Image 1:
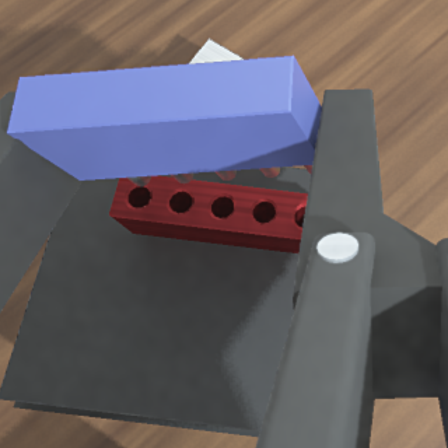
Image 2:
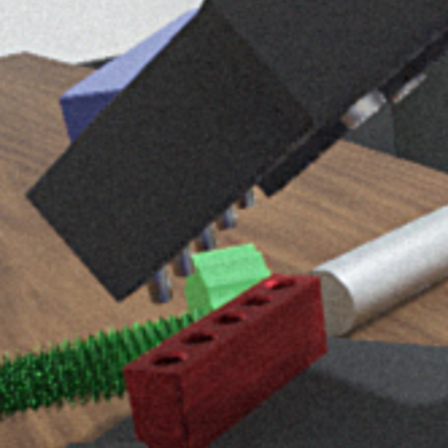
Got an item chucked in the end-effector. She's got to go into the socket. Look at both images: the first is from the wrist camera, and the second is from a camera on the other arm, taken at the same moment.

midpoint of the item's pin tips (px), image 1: [228, 172]
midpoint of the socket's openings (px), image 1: [222, 206]
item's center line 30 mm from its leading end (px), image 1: [153, 97]
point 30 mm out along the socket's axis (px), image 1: [178, 149]
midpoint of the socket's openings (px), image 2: [228, 318]
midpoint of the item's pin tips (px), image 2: [206, 248]
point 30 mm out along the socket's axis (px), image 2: [201, 115]
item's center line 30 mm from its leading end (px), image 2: [160, 52]
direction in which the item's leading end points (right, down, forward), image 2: [0.16, 0.80, 0.58]
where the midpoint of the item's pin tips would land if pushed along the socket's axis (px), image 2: [215, 311]
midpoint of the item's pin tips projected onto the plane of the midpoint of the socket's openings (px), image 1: [239, 189]
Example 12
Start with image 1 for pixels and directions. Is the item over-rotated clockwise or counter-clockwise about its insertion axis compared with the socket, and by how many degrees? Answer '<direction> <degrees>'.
counter-clockwise 8.3
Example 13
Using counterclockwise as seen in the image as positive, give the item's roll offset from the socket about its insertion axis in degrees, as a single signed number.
8.3
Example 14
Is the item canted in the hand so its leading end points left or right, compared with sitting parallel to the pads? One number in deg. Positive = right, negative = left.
8.5
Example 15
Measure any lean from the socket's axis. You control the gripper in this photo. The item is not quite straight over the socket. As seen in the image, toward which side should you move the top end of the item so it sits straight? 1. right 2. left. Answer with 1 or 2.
1
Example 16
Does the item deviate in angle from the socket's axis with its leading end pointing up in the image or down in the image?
down
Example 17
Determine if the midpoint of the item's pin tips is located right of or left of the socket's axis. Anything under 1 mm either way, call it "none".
right
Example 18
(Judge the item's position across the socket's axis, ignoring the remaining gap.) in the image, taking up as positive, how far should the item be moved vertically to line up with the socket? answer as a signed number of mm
-3 mm
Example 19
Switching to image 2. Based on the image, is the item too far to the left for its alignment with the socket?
Yes
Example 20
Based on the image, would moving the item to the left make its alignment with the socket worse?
Yes
